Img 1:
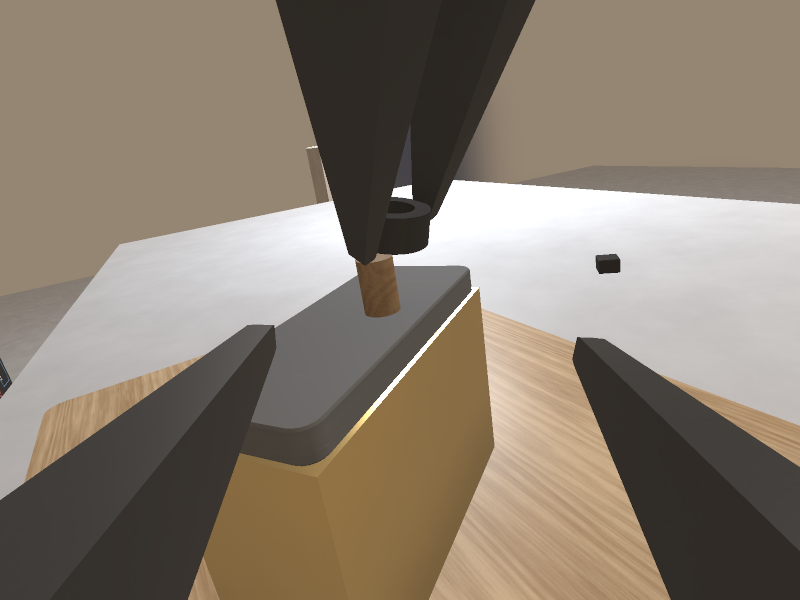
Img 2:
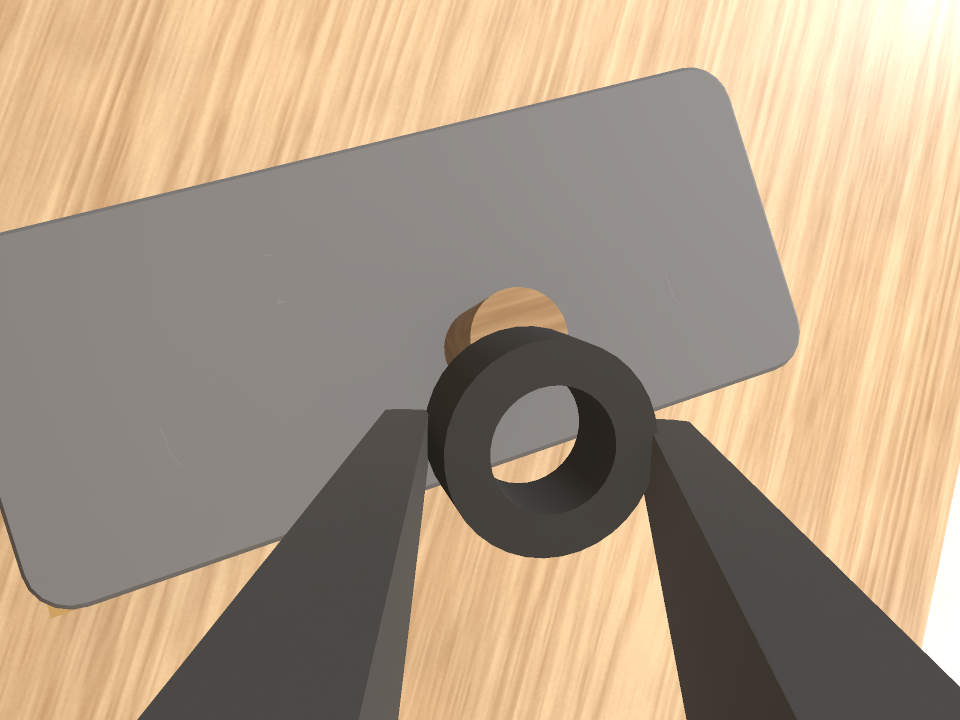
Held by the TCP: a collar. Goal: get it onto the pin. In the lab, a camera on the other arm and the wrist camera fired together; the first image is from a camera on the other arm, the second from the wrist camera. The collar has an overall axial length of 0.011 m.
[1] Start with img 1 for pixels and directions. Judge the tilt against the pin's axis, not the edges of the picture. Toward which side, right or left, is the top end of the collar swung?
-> right
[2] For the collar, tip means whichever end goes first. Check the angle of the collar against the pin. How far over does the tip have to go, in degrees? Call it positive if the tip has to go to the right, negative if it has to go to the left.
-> +10°
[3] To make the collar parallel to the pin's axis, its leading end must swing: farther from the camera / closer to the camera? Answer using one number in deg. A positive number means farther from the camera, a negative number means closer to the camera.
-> -8
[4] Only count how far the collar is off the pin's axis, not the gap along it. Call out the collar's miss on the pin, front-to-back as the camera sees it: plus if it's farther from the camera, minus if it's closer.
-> -9 mm
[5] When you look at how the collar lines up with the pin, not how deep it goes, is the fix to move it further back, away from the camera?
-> Yes
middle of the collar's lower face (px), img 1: (390,241)
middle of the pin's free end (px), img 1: (373,257)
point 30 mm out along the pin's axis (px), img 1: (357,163)
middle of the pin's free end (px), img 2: (519,337)
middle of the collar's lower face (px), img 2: (523,425)
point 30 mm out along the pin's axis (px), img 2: (607,307)
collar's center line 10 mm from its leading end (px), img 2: (552,448)
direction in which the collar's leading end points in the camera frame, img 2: [-0.26, -0.16, 0.95]
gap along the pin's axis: 6 mm
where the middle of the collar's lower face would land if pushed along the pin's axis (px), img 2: (509,425)
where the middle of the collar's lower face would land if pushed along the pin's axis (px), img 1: (394,261)
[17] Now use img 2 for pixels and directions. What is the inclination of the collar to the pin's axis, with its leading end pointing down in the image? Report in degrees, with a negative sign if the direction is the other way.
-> -13
